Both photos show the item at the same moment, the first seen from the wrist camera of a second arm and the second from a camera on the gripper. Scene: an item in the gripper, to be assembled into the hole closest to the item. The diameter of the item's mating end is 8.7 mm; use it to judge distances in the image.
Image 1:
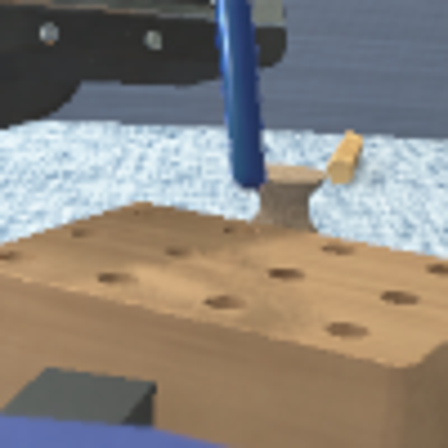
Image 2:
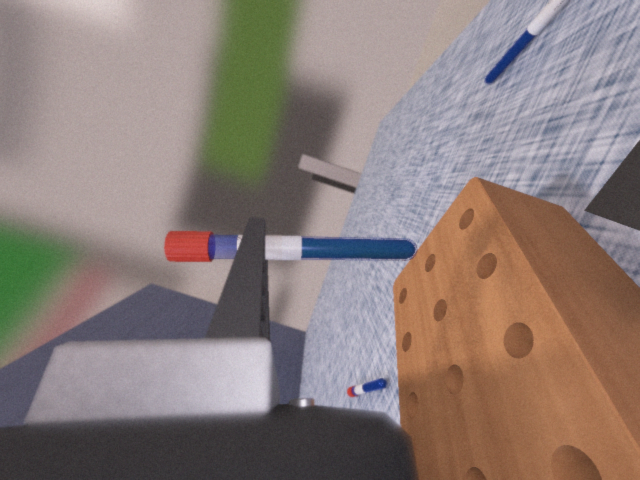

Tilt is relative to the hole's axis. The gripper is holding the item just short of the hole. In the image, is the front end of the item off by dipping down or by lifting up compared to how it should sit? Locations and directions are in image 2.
up
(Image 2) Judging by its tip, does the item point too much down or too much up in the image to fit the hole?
up
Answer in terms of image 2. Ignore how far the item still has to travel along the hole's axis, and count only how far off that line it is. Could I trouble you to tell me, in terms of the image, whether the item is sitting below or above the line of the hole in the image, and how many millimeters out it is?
Below, 2.5 mm
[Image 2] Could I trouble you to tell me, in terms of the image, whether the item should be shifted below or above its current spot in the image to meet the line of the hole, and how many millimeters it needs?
Above, 2.5 mm
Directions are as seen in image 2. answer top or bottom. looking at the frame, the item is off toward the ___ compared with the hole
bottom
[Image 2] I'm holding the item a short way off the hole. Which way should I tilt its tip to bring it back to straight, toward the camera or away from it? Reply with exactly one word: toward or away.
toward
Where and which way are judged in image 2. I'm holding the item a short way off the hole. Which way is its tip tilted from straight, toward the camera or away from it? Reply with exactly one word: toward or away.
away
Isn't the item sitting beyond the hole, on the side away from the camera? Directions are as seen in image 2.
Yes
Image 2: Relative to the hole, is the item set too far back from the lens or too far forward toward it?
Too far back from the lens, 4.4 mm.
